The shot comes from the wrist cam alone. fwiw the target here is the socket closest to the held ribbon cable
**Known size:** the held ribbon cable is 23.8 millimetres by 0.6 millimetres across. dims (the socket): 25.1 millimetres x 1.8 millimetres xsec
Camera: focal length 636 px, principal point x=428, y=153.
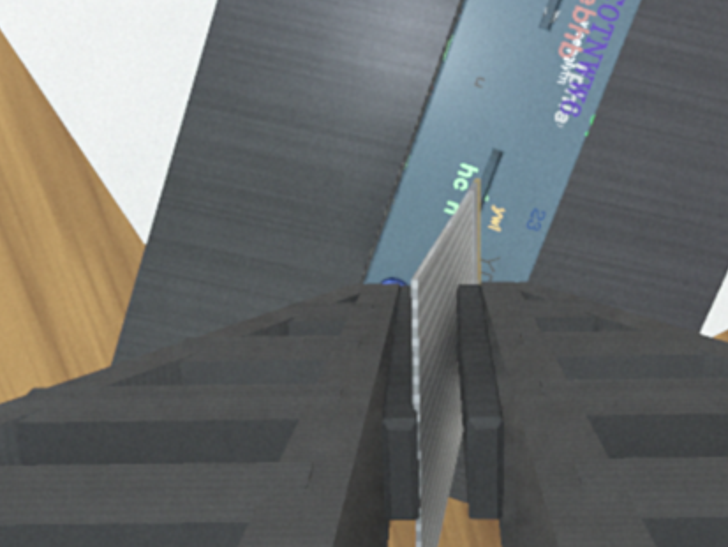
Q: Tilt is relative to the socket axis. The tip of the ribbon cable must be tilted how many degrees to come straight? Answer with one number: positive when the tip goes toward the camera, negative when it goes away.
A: +6°
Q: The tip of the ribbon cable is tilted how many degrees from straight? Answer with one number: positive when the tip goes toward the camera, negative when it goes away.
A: -6°
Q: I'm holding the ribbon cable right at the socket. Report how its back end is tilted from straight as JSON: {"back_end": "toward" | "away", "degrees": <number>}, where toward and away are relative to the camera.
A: {"back_end": "toward", "degrees": 6}
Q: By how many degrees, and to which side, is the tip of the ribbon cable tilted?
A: 8° to the right
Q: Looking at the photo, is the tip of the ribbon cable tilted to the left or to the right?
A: To the right.
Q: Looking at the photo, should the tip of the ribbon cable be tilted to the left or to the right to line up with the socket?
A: To the left.
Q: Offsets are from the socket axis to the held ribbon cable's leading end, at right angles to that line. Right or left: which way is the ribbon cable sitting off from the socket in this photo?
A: left
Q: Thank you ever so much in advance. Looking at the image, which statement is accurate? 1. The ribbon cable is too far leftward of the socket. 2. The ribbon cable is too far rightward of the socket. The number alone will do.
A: 1
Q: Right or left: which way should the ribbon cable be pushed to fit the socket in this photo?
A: It should be pushed to the right.
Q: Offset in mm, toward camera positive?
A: 2 mm
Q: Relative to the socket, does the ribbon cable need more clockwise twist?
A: Yes.
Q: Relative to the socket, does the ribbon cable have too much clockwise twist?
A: No.
